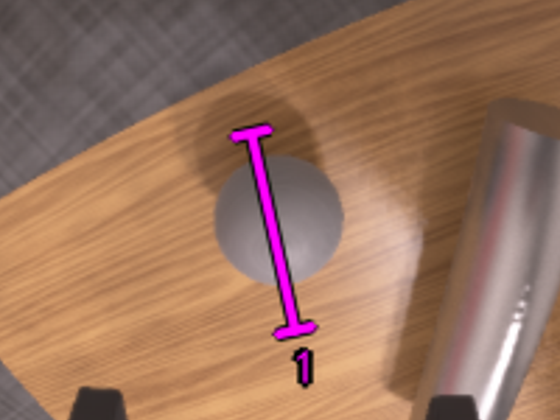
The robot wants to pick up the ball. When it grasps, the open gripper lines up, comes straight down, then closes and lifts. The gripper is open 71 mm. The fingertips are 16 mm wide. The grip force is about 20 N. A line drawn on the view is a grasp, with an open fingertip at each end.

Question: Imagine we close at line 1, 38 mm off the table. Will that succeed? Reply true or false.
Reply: false
